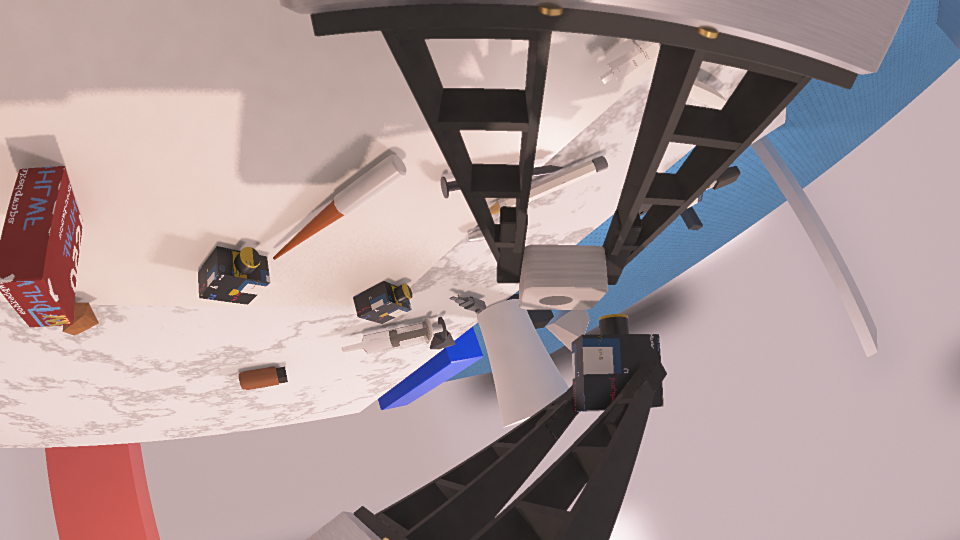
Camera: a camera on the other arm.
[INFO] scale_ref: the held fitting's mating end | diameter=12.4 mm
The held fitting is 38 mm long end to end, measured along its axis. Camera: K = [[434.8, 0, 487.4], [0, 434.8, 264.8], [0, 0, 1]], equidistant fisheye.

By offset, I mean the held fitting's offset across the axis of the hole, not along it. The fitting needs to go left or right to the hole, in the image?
Left
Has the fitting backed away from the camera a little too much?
Yes
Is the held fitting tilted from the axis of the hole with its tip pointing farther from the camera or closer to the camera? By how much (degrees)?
0 degrees
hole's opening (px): (555,300)
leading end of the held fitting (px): (613,317)
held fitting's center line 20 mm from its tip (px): (616,365)
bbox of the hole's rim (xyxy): [538, 295, 572, 305]
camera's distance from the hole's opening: 16.2 cm
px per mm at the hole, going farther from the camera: 0.8
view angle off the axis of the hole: 74 degrees
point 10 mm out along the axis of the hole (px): (556,327)
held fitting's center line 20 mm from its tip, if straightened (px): (616,365)
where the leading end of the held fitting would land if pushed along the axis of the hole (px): (613,311)
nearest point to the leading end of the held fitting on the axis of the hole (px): (556,307)
